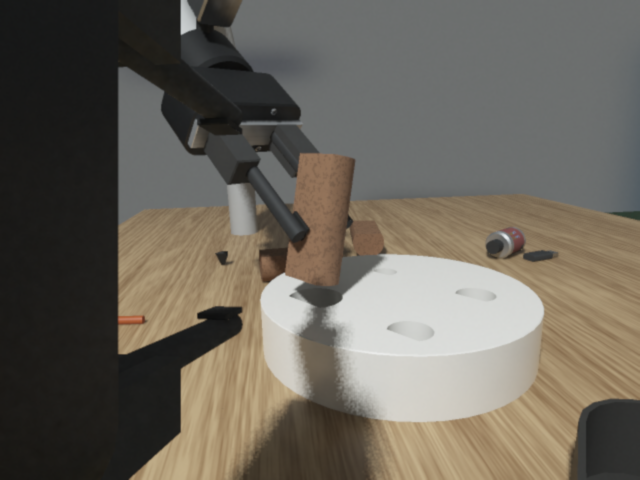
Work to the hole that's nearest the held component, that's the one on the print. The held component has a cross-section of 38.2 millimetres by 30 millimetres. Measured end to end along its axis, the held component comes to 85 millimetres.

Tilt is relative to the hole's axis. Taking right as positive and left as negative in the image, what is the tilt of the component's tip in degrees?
-9.0°
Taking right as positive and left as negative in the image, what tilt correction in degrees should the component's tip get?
9.0°
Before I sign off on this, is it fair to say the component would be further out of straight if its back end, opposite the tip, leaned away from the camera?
Yes
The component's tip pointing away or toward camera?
toward
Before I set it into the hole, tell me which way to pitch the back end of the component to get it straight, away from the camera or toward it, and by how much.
Toward the camera by 8.3°
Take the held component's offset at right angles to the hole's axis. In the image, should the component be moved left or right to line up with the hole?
Right
